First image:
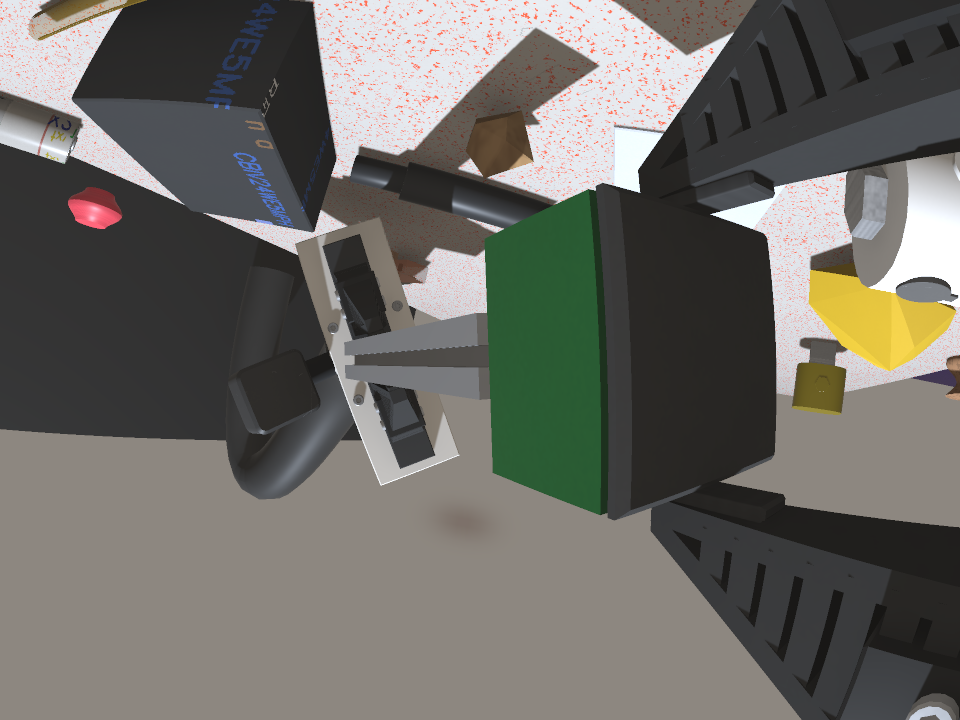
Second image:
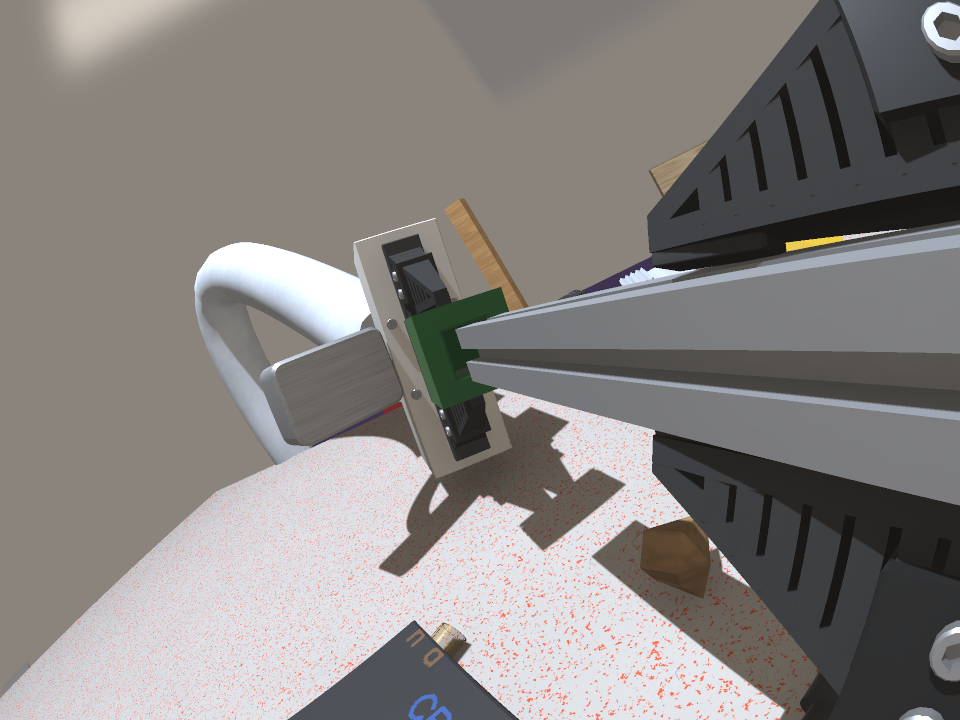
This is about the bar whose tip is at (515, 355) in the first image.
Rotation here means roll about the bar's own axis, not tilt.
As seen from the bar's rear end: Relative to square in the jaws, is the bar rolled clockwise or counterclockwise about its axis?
Counterclockwise
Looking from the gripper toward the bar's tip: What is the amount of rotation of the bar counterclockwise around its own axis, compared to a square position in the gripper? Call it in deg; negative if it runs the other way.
18
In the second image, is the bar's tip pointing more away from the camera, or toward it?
Away
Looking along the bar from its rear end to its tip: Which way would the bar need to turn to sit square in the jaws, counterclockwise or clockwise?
Clockwise
